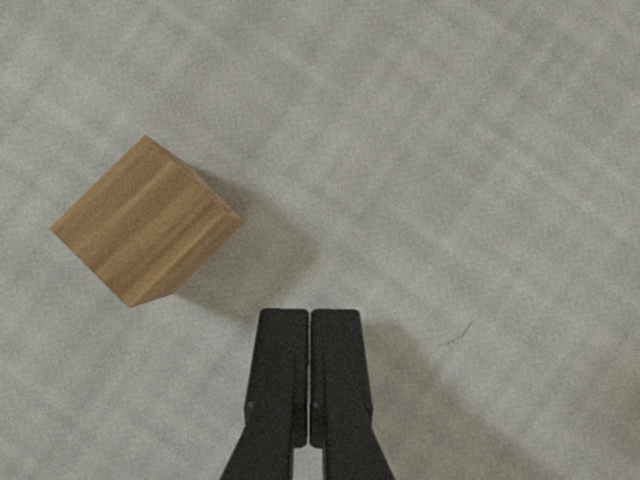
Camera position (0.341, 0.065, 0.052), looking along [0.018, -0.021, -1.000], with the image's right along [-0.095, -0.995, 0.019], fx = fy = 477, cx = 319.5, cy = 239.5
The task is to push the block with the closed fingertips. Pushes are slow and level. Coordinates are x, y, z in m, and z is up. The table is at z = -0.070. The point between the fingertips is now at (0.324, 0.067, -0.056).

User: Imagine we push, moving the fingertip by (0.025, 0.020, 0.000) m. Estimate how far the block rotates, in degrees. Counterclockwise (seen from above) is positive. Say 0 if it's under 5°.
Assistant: 23
